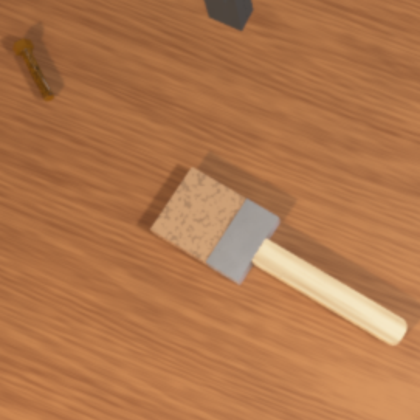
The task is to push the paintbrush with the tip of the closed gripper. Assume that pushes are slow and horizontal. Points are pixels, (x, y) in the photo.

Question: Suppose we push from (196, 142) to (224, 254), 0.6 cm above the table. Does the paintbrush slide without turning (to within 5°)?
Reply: No.
